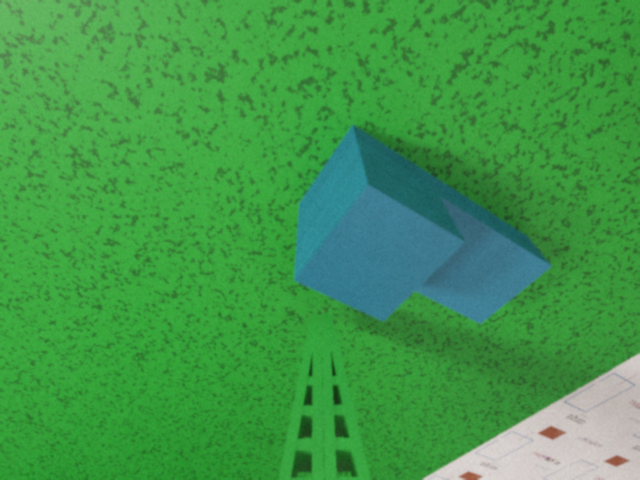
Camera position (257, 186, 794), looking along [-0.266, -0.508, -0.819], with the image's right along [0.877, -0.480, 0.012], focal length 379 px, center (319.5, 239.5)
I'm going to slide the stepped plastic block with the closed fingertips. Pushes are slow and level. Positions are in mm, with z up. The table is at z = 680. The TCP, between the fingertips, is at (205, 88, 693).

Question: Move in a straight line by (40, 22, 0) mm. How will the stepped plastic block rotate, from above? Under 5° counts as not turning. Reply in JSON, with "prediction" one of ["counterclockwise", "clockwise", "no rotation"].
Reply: {"prediction": "no rotation"}
